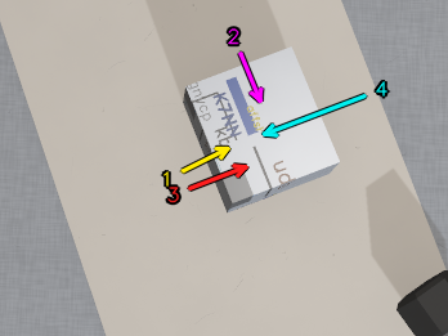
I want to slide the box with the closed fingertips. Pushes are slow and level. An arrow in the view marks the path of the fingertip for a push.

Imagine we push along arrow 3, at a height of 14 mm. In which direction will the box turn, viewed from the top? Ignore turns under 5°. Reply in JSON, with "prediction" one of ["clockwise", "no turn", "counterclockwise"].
{"prediction": "counterclockwise"}
